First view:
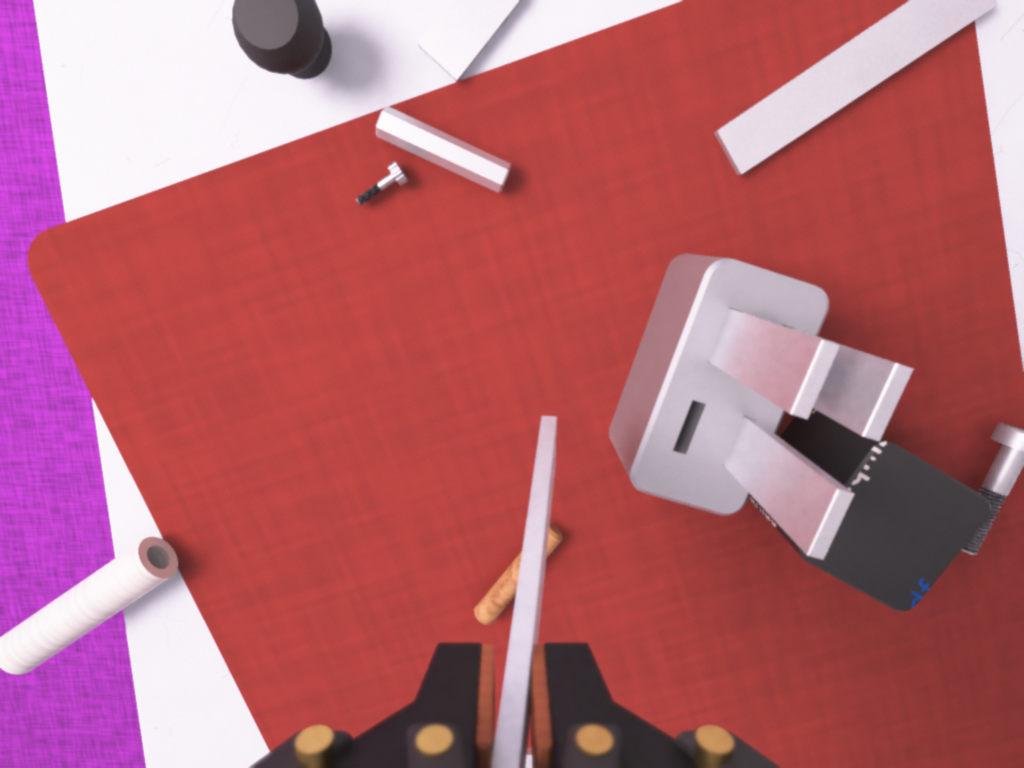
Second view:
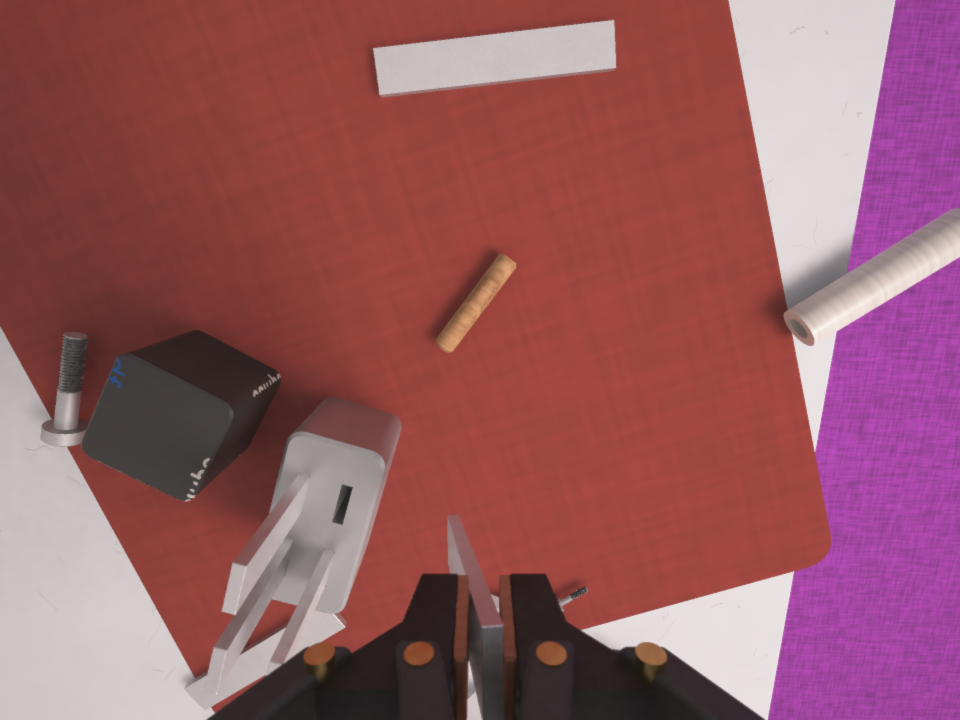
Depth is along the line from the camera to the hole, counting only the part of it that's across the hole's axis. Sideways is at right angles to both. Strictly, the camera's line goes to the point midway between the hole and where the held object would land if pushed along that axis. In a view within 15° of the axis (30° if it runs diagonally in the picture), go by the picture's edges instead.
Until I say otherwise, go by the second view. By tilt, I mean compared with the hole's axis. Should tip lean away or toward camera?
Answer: toward

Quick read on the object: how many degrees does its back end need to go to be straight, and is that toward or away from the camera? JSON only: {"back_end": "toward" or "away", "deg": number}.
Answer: {"back_end": "away", "deg": 20}

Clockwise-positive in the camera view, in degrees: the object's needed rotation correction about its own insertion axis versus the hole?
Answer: 17°

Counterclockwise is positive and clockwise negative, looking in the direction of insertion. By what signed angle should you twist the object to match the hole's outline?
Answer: -17°

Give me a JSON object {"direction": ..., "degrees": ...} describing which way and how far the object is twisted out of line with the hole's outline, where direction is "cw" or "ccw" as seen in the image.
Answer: {"direction": "ccw", "degrees": 17}

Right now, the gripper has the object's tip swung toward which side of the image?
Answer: Left

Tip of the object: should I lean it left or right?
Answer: Right.

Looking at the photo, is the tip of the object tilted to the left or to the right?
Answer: To the left.

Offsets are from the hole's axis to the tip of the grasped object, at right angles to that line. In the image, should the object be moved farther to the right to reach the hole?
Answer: No

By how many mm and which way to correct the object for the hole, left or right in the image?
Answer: 39.4 mm left
